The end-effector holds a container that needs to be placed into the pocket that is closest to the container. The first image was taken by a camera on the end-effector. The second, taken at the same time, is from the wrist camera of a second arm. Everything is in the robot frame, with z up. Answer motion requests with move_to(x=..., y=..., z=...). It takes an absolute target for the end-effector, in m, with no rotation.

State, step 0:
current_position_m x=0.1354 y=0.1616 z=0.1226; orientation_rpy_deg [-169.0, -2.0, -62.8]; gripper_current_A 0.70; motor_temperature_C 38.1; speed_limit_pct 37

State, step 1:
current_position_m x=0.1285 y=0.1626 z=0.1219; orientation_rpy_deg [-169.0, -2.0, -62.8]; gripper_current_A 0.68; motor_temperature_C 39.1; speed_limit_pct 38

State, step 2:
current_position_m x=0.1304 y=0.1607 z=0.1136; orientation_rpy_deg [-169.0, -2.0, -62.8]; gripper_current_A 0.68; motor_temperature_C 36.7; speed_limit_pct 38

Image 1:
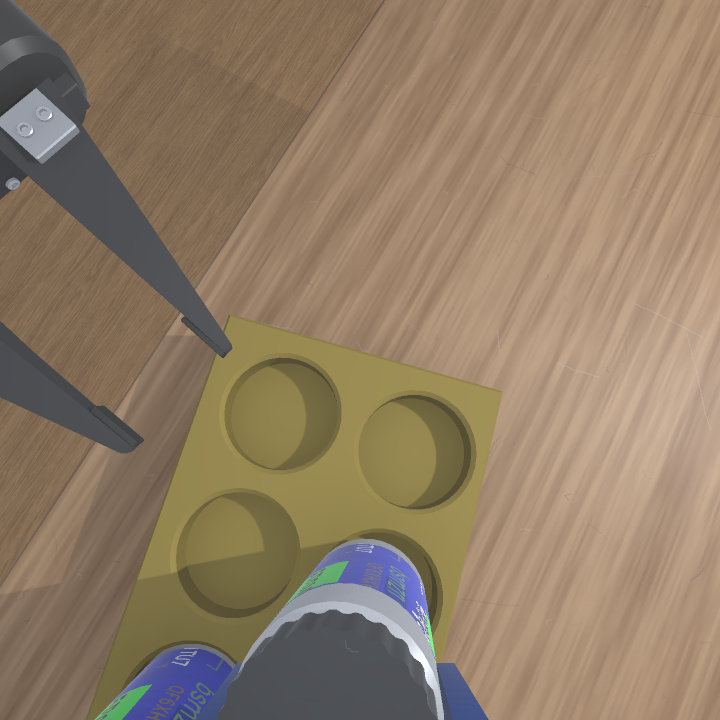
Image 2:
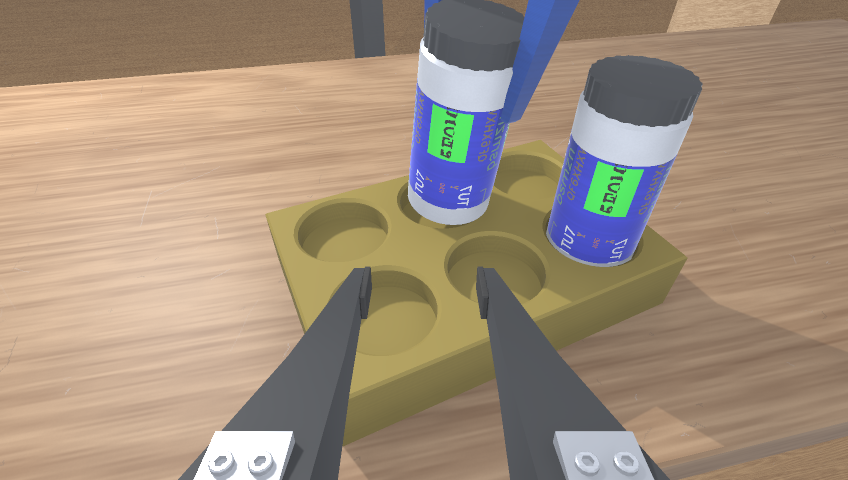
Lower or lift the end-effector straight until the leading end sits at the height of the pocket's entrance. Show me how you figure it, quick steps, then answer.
Now at x=0.1304 y=0.1607 z=0.1136
Move by x=0.0000 y=0.0000 z=-0.0037
x: 0.1304 + 0.0000 = 0.1304
y: 0.1607 + 0.0000 = 0.1607
z: 0.1136 - 0.0037 = 0.1099
So: move_to(x=0.1304, y=0.1607, z=0.1099)
